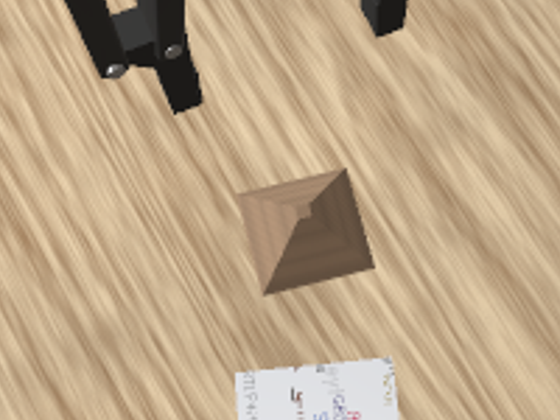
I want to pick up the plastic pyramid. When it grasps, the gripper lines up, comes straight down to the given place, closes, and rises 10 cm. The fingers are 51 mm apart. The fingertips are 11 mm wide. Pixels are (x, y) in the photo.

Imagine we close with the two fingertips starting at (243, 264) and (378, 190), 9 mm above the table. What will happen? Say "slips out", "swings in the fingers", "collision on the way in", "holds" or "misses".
slips out
